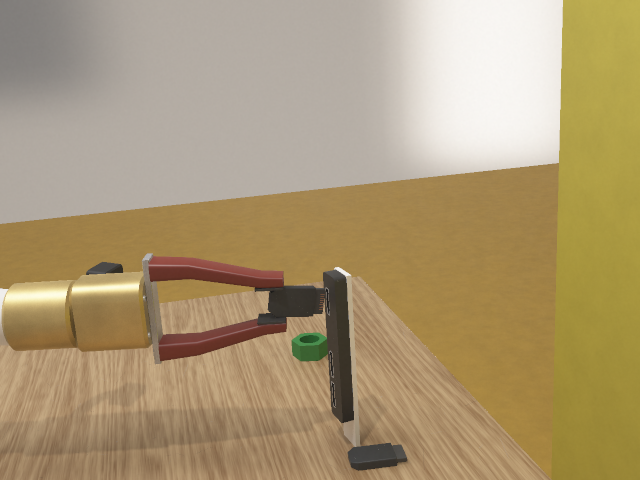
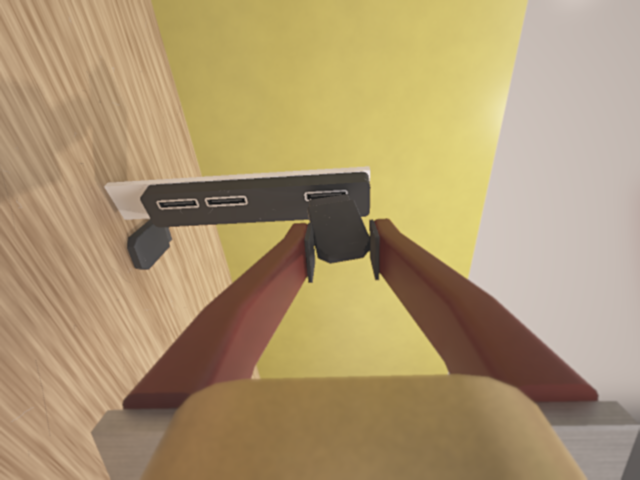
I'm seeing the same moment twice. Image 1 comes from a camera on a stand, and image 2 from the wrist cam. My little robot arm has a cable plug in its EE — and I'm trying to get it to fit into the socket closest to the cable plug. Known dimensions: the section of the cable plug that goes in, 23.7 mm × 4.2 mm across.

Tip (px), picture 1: [323, 300]
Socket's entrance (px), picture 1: [327, 301]
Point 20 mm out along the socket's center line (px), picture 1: [307, 305]
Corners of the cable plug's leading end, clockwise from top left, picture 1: [323, 287], [325, 289], [322, 314], [321, 312]
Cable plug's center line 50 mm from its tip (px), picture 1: [270, 301]
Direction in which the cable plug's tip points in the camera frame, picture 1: [0.93, 0.02, 0.37]
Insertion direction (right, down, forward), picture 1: [0.92, -0.16, 0.35]
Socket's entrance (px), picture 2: [326, 195]
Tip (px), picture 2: [328, 199]
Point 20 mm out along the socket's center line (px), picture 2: [326, 216]
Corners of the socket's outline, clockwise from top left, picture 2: [306, 193], [345, 191], [346, 197], [306, 199]
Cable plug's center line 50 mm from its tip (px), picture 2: [346, 255]
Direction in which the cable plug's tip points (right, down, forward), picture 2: [-0.16, -0.63, 0.76]
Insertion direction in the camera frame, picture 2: [0.02, -0.68, 0.73]
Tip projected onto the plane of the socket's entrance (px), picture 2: [328, 195]
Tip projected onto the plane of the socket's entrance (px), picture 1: [327, 300]

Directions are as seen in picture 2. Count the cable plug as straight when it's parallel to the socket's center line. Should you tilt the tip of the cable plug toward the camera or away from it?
toward

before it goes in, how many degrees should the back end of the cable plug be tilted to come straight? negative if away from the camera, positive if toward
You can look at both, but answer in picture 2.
-2.7°

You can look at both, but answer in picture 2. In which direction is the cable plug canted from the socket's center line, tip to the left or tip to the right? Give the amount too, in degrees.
Left, 10.0°
